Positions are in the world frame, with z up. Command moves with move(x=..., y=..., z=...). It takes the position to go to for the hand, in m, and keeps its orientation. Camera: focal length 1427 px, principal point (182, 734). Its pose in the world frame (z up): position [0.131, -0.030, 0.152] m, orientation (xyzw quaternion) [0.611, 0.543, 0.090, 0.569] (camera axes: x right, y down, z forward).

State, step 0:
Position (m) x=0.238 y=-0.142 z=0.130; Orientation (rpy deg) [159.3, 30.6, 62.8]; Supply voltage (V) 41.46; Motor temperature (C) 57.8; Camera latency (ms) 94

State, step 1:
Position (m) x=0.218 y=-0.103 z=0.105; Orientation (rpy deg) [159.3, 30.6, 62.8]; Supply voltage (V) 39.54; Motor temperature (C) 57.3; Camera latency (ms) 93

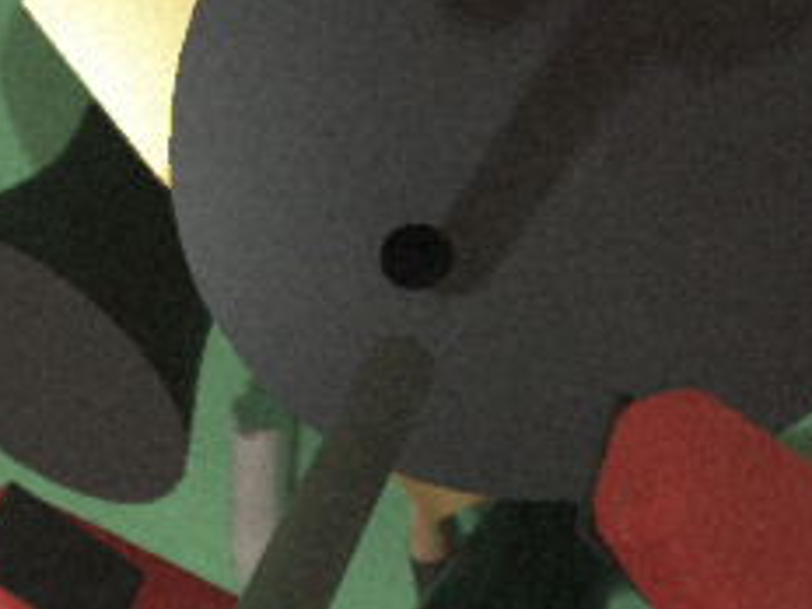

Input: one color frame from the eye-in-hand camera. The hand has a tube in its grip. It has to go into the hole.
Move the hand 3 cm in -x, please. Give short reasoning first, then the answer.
Now at x=0.218 y=-0.103 z=0.105
Move by x=-0.030 y=0.000 z=0.000
x: 0.218 - 0.030 = 0.188
y: -0.103 + 0.000 = -0.103
z: 0.105 + 0.000 = 0.105
Answer: move(x=0.188, y=-0.103, z=0.105)
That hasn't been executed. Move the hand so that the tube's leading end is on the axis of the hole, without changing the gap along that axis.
move(x=0.212, y=-0.101, z=0.103)
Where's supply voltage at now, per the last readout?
39.54 V
